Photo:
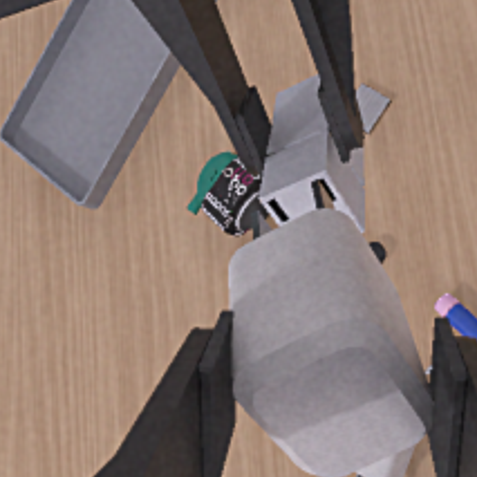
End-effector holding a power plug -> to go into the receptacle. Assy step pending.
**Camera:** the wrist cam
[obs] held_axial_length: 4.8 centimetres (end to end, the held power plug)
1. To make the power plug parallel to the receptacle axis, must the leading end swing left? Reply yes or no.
No
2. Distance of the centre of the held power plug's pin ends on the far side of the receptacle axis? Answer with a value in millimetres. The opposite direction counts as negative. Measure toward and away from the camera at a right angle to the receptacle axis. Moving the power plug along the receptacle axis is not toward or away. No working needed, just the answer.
-18.2
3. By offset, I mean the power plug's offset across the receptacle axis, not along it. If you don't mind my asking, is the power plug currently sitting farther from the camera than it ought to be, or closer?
closer
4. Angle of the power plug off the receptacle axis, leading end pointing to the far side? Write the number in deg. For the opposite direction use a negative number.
6
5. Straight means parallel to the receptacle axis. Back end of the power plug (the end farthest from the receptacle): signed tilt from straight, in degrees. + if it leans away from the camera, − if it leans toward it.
-6°
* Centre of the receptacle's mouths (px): (312, 216)
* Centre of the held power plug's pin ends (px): (305, 226)
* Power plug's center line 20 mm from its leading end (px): (318, 292)
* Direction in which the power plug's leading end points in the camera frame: [-0.14, -0.59, 0.80]
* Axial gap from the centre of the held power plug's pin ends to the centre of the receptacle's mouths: 26.3 mm
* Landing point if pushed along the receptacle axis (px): (311, 150)
